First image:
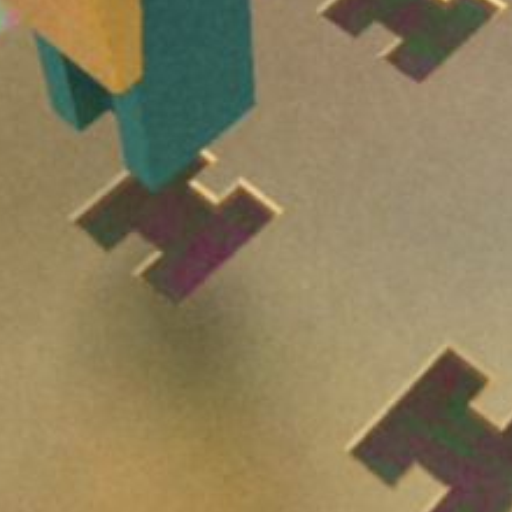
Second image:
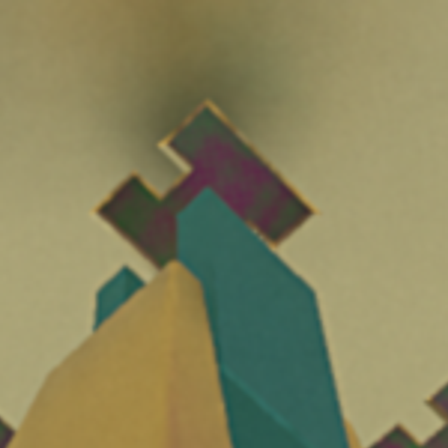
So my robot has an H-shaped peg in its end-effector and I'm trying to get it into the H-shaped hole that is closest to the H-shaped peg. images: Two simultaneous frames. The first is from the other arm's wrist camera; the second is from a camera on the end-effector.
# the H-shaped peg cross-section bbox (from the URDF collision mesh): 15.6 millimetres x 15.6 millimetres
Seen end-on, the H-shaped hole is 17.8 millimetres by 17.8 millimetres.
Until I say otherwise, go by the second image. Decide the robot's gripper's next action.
It's lined up and straight, so slide it straight in.
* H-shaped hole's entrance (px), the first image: [175, 214]
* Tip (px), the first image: [155, 110]
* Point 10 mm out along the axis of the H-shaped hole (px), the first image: [169, 169]
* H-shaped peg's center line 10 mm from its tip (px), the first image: [146, 52]
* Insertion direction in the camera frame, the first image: [-0.04, 0.52, 0.85]
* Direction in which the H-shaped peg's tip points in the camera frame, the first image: [-0.04, 0.53, 0.85]
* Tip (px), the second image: [206, 289]
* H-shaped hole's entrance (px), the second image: [205, 214]
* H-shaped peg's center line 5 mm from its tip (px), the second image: [207, 310]
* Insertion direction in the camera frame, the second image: [-0.02, -0.49, 0.87]
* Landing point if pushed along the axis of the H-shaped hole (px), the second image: [202, 210]
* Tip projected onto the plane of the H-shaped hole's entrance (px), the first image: [171, 217]
